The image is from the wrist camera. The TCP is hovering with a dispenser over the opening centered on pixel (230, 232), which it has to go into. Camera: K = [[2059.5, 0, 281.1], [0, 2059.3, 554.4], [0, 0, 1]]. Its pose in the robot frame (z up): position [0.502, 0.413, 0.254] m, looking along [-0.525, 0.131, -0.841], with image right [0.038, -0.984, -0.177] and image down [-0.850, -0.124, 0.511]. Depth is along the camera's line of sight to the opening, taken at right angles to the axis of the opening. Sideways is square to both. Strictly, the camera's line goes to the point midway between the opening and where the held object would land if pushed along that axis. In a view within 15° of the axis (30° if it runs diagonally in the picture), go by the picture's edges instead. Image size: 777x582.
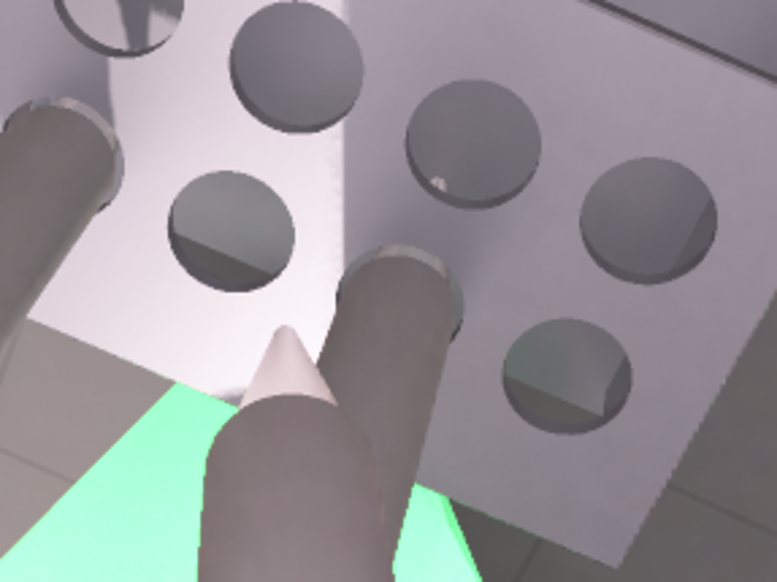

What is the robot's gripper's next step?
Tilt the dispenser's rear end 5.9 degrees left and 13.0 degrees away from the camera, pivoting on its leading end. Shift the dispenser 9.5 mm left and 12.4 mm away from the camera. Then guide it straight in.
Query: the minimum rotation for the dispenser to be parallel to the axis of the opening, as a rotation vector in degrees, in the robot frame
[-10, -10, 0]
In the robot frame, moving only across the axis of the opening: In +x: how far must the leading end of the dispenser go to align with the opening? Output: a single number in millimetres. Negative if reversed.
-8.1
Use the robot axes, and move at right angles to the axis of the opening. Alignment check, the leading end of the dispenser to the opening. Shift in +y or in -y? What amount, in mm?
13.3 mm +y
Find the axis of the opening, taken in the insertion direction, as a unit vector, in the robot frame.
[0.00, 0.00, -1.00]
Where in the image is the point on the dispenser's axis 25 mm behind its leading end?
(288, 420)
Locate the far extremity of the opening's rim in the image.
(206, 286)
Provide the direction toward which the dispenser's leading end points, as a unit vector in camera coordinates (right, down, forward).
[-0.01, -0.37, 0.93]
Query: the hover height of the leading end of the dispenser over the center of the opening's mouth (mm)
41.7
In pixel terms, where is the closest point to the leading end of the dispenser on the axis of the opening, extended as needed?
(145, 398)
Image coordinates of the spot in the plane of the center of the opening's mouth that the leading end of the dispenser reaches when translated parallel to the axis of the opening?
(351, 176)
